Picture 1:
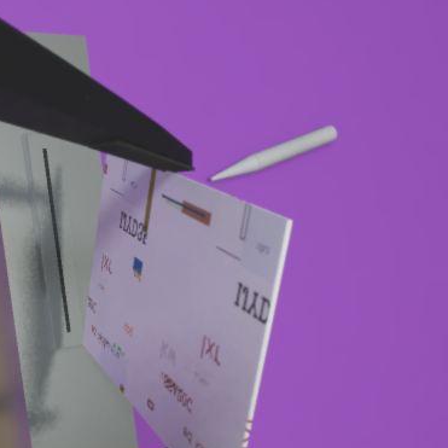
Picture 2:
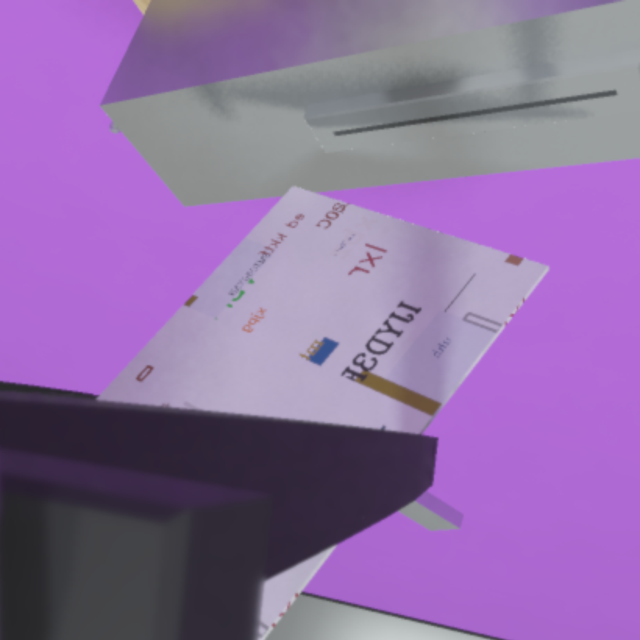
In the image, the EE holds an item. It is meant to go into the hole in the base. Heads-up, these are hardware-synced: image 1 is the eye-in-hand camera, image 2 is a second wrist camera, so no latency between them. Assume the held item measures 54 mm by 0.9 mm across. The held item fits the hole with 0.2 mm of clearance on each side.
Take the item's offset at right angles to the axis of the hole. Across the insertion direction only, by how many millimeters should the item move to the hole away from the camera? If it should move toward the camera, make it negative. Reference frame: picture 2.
-2 mm

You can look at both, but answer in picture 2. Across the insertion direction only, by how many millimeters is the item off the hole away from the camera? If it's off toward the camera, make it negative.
+2 mm

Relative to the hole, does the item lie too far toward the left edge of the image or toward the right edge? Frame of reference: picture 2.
It lies too far toward the left edge.

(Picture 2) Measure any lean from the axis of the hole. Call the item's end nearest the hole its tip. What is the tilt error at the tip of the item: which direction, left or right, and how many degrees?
Right, 20°

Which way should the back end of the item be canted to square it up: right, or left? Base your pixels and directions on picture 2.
It should be canted right.

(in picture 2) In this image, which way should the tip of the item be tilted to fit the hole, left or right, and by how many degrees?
Left, 20 degrees

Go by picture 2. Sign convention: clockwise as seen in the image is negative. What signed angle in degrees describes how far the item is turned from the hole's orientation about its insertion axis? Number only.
-8

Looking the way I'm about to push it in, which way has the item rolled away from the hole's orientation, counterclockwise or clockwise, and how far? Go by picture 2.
Clockwise, 8°.
